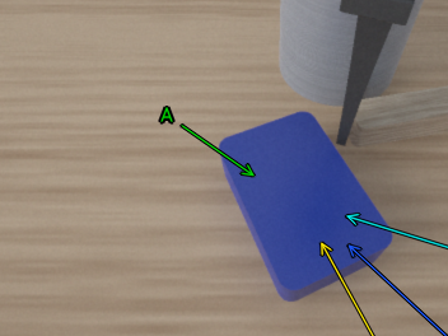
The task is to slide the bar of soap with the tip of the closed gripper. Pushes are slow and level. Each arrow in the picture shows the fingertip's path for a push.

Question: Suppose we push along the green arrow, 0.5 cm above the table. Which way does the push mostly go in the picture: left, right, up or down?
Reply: right

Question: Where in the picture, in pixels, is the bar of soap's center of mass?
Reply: (297, 198)

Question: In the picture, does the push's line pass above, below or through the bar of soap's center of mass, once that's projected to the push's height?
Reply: Through it

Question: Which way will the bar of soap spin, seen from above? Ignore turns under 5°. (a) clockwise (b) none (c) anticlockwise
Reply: b
